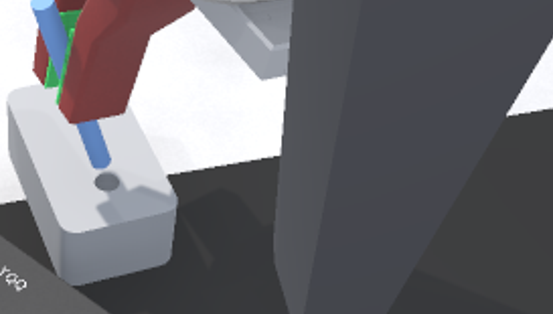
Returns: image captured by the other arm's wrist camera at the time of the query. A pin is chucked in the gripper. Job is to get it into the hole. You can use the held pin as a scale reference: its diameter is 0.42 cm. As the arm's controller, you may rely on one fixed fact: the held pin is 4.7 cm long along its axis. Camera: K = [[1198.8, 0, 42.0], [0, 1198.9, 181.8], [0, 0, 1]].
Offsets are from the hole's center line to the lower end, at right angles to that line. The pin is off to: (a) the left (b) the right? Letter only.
a
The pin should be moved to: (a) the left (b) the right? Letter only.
b
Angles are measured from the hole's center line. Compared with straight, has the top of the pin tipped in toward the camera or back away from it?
It has tipped 8 degrees in toward the camera.
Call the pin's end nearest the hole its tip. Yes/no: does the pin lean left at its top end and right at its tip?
yes
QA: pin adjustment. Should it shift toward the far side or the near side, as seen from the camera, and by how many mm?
Near side, 3 mm
